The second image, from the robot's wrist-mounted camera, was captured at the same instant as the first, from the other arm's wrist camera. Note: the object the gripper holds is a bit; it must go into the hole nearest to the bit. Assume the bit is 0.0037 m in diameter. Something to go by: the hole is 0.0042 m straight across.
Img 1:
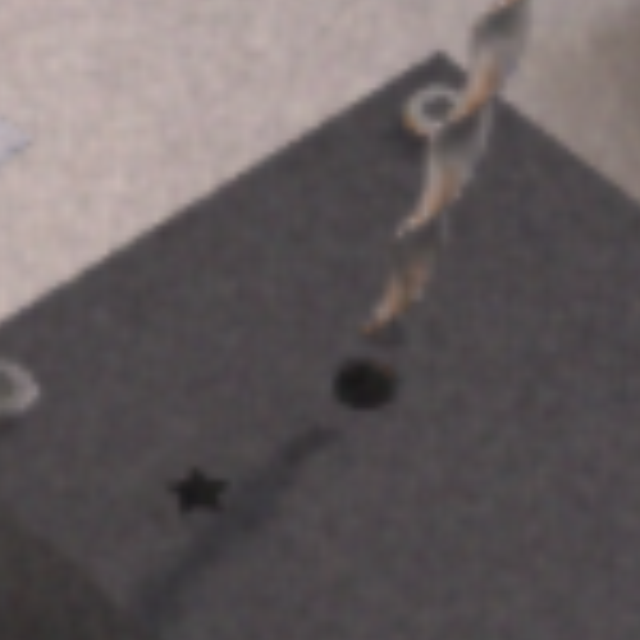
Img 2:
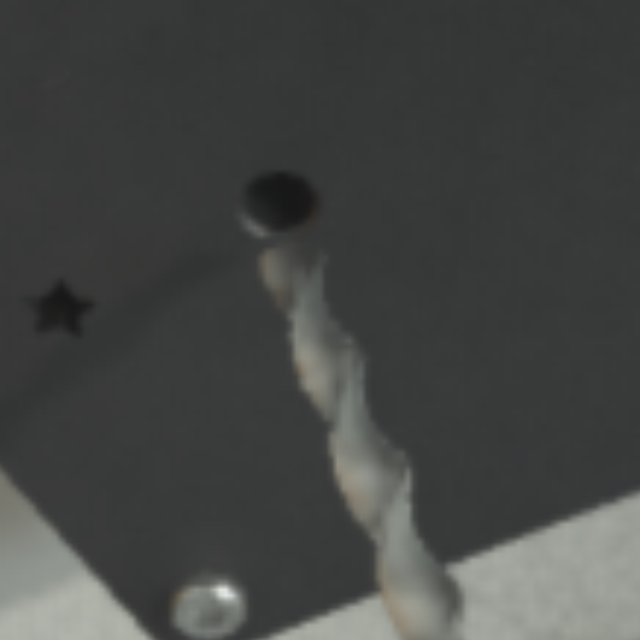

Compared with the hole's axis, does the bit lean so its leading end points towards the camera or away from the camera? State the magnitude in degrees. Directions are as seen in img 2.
2° away

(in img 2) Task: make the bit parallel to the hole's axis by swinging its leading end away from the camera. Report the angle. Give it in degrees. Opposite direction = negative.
-2

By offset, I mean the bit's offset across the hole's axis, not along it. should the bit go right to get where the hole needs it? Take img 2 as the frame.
no

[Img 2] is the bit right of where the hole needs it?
yes
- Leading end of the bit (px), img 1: [379, 339]
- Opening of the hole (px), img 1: [363, 383]
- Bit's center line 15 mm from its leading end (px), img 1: [444, 174]
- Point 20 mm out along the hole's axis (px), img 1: [386, 175]
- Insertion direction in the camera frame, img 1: [-0.02, 0.65, 0.76]
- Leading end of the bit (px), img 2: [290, 256]
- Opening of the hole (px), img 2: [278, 205]
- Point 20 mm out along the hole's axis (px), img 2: [275, 430]
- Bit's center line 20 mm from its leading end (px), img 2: [377, 480]
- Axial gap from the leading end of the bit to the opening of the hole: 4.6 mm
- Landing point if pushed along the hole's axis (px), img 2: [290, 209]
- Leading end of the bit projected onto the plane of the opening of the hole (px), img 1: [374, 385]
